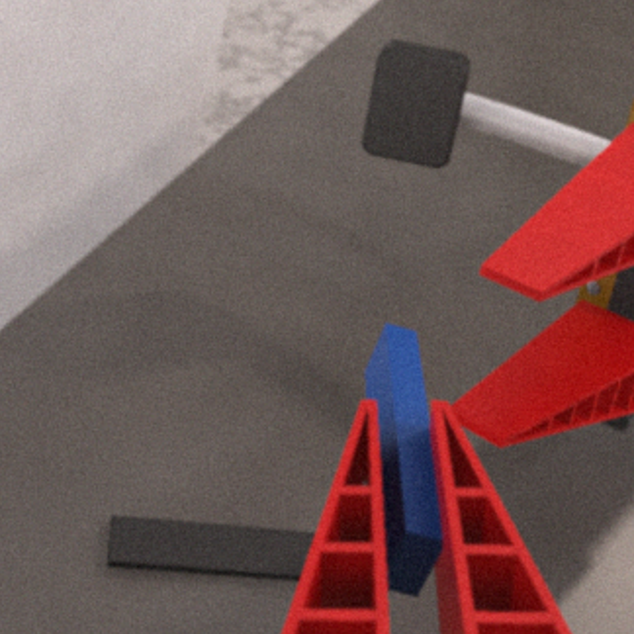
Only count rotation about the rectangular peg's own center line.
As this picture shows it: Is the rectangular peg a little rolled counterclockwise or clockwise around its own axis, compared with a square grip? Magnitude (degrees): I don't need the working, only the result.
Clockwise, 18°
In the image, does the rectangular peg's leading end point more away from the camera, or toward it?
Away
